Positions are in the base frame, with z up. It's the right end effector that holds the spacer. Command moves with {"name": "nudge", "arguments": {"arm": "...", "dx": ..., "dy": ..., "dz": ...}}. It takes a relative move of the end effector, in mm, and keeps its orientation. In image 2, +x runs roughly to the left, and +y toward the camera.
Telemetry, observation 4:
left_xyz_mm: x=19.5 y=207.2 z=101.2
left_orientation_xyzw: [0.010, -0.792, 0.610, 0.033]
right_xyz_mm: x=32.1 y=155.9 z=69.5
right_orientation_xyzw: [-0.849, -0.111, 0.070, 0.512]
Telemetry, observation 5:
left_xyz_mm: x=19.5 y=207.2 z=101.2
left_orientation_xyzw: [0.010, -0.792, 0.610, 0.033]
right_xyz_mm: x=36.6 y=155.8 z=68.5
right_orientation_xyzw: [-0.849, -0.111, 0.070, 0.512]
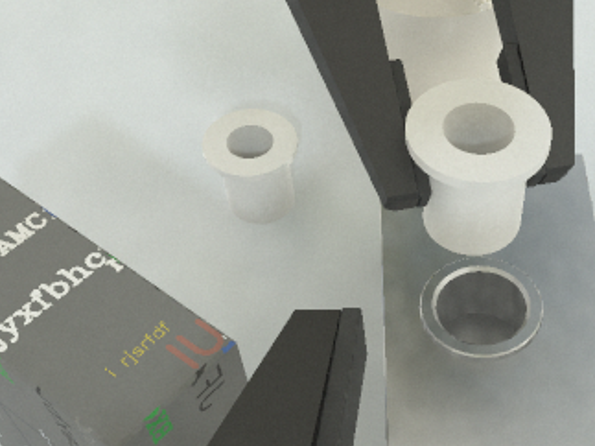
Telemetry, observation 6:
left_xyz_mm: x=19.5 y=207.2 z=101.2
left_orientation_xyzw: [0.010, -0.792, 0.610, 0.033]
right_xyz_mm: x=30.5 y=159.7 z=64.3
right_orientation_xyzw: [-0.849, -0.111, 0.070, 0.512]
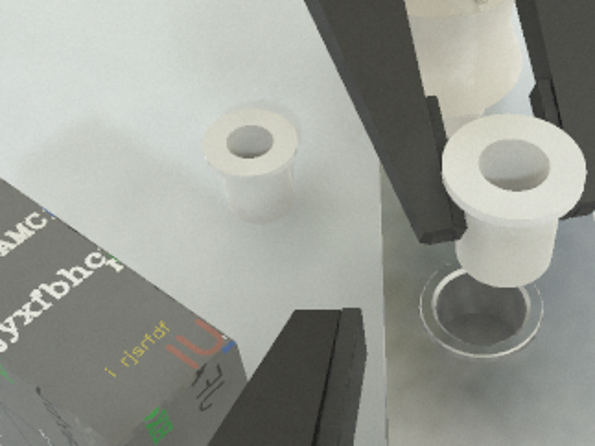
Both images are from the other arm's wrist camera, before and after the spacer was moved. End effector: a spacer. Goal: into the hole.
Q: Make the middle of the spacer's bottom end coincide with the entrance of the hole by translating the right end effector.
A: {"name": "nudge", "arguments": {"arm": "right", "dx": 2.7, "dy": -8.9, "dz": -29.6}}
